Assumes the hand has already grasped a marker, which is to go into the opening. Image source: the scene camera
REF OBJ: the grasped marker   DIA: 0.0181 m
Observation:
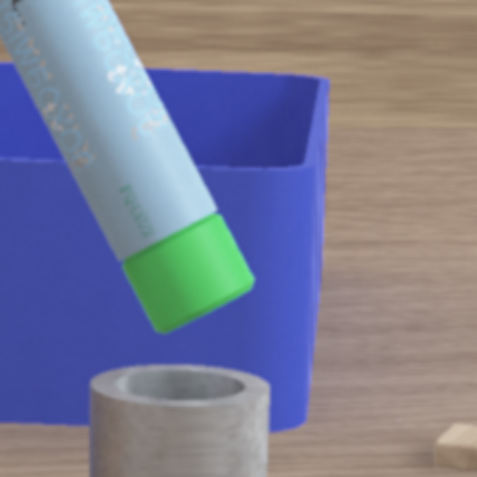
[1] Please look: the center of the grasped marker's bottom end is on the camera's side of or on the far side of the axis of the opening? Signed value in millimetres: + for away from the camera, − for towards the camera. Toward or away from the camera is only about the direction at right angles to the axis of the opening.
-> -3
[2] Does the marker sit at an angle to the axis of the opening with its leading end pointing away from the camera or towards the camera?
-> Towards
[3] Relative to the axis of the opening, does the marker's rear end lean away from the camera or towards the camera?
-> Away
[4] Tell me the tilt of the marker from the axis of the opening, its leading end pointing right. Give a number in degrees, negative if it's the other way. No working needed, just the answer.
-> 29
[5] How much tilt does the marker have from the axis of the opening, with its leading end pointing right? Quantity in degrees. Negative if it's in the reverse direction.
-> 29
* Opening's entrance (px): (180, 384)
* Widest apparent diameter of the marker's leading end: 98 px
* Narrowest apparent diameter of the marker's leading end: 3 px
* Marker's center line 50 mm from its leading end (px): (63, 36)
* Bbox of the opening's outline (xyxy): [114, 370, 245, 400]
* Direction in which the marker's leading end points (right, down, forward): [0.46, 0.88, 0.09]
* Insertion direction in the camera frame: [-0.04, 0.97, 0.24]
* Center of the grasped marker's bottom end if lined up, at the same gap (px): (182, 306)
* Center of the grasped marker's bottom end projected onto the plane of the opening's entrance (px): (205, 390)
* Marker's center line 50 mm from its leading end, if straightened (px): (216, 0)
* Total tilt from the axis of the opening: 31°
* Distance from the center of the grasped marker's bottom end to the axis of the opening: 5 mm
